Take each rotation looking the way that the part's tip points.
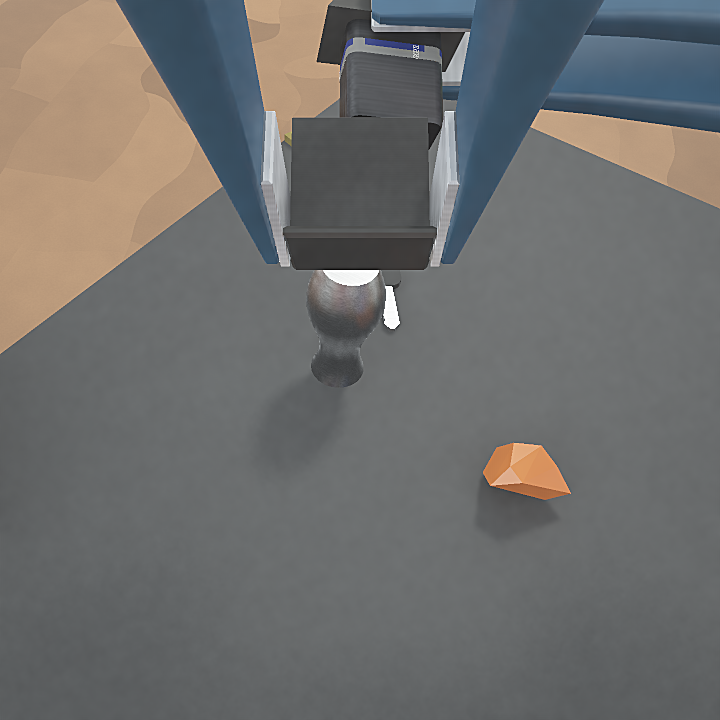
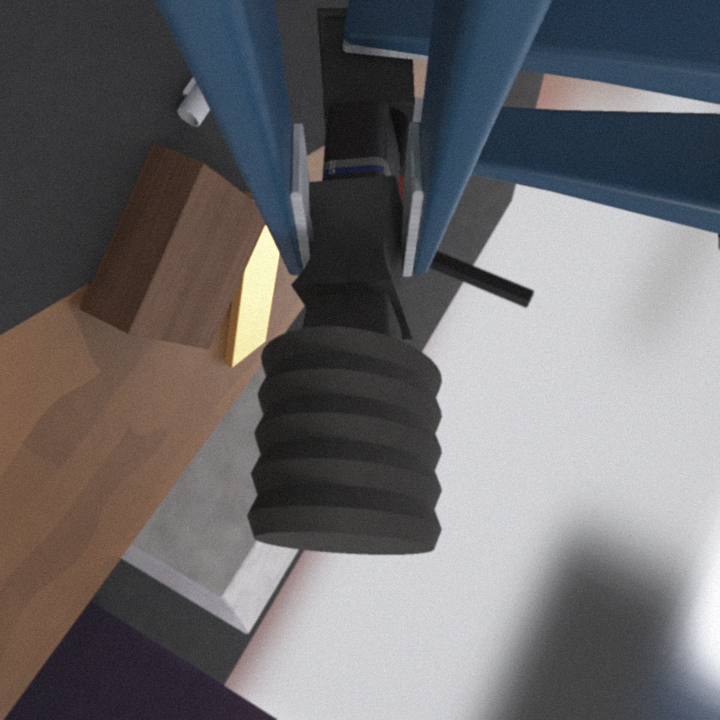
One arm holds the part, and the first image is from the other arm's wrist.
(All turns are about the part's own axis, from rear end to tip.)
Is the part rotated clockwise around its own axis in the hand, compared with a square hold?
No
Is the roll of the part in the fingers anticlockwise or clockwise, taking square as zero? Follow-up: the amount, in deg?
10.8° anticlockwise
